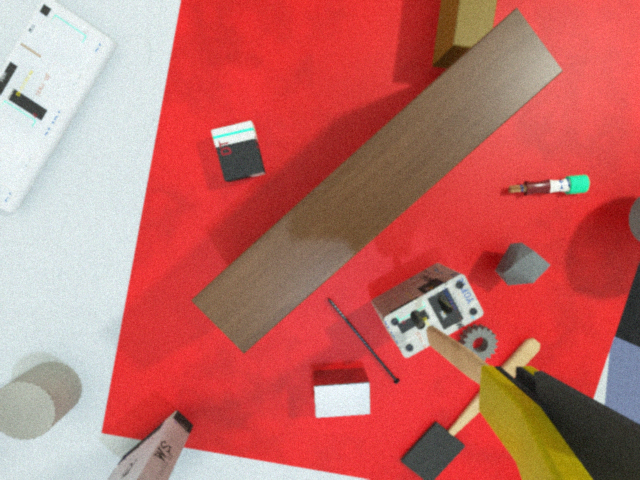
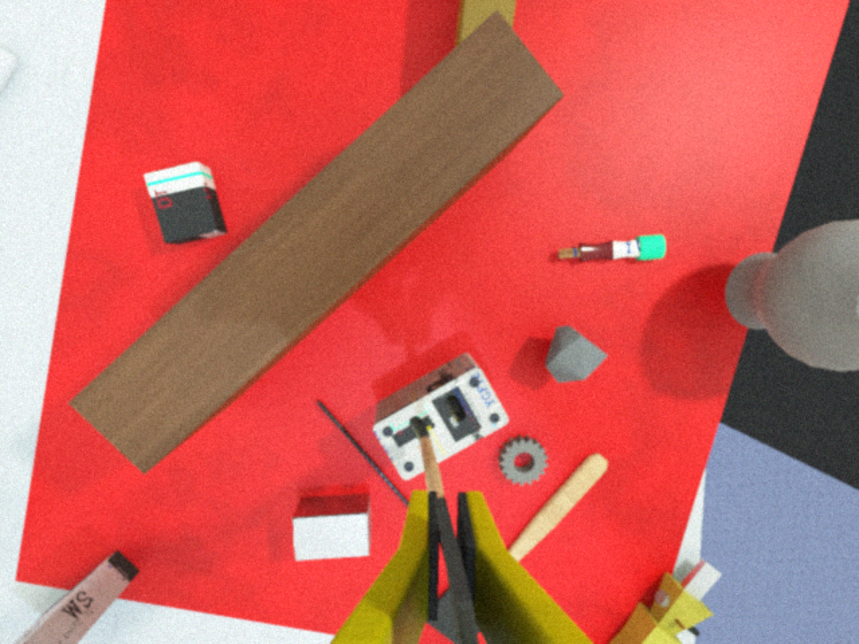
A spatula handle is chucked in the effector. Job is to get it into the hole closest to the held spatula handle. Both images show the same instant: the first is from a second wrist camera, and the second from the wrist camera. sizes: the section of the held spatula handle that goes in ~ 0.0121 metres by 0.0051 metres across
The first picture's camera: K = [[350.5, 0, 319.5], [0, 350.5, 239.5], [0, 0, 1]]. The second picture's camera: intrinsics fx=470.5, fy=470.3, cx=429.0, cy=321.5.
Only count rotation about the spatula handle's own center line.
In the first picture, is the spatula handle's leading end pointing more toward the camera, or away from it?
Away

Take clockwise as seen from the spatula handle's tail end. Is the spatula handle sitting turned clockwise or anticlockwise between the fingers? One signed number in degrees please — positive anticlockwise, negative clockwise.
10.6
